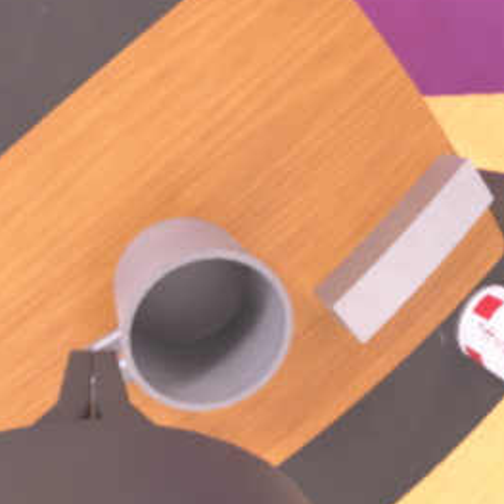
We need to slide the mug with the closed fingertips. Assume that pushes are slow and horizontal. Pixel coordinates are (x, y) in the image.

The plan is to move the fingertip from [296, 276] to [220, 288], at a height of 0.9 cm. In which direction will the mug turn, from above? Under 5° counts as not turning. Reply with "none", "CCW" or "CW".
none
